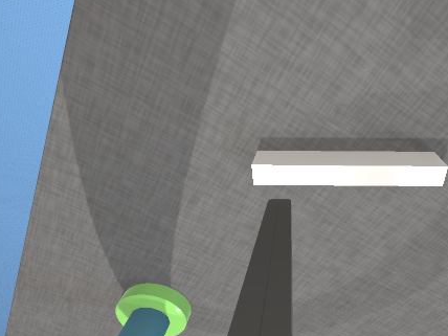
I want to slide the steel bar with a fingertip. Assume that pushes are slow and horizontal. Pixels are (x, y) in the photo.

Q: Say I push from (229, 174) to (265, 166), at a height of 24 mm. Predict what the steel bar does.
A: It slides along with almost no turn.
